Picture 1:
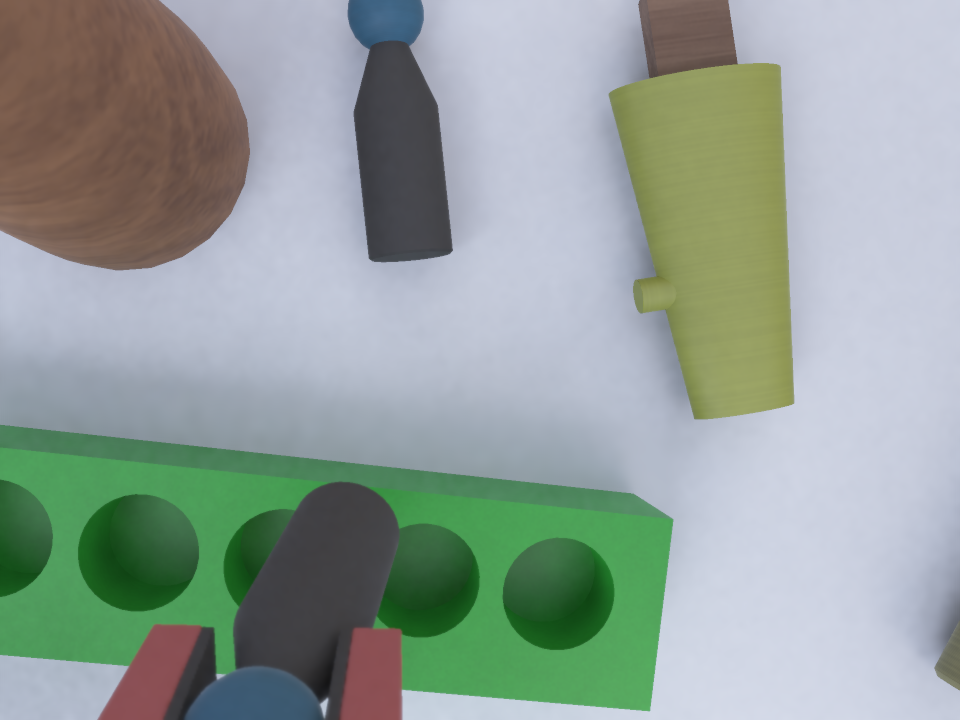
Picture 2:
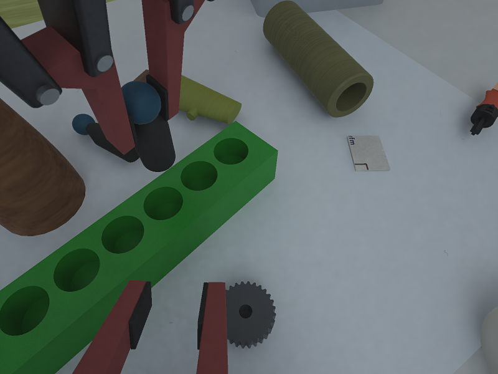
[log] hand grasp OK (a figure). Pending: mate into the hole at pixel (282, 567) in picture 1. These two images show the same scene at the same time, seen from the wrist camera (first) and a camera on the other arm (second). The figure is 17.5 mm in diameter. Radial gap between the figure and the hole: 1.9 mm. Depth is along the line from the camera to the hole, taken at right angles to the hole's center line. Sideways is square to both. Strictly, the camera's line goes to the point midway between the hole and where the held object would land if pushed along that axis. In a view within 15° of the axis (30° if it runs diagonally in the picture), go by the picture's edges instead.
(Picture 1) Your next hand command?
Swing the figure's back end 8 degrees right and 15 degrees up in the image, pivoting on its leading end. Shift the figure 12.7 mm left and 10.5 mm down in the image. Then push it straight in.
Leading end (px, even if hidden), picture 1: (346, 530)
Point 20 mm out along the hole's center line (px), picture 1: (265, 598)
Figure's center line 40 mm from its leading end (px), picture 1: (278, 685)
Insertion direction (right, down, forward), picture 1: [-0.09, -0.02, 1.00]
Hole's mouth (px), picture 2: (163, 202)
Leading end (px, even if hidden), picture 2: (158, 156)
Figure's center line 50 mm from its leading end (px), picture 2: (139, 102)
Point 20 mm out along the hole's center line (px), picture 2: (154, 181)
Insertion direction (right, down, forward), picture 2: [0.00, 0.56, 0.83]
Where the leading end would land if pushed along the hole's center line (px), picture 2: (166, 178)
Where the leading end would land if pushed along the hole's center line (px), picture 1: (353, 508)
